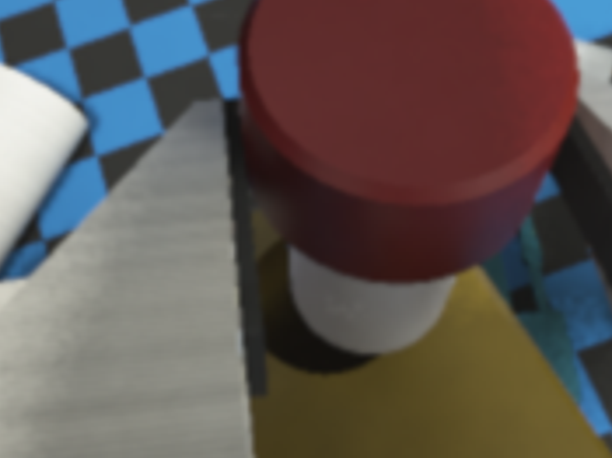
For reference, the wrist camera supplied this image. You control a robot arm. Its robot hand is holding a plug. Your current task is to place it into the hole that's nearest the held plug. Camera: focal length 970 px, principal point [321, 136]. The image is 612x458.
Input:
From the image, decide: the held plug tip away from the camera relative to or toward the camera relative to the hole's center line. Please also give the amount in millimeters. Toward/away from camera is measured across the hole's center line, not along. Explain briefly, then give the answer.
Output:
Tip at [369, 277], hole at [324, 297]
Gap along the axis ≈ 9.6 mm
Pushed straight in, it lands at [363, 309]
Its miss has a component of 6.2 px toward the camera
Scale that way ≈ 7.41 px/mm
Offset = 6.2 / 7.41 = 0.8 mm
Answer: toward, 0.8 mm
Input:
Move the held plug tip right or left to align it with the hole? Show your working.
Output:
Tip at [369, 277], hole at [324, 297]
Gap along the axis ≈ 9.6 mm
Pushed straight in, it lands at [363, 309]
Its miss has a component of 40.2 px right
Scale that way ≈ 7.94 px/mm
Offset = 40.2 / 7.94 = 5.1 mm
Answer: left
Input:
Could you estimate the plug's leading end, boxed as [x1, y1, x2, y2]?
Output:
[291, 209, 447, 352]
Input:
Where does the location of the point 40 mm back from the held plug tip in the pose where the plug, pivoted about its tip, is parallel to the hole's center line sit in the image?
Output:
[403, 79]
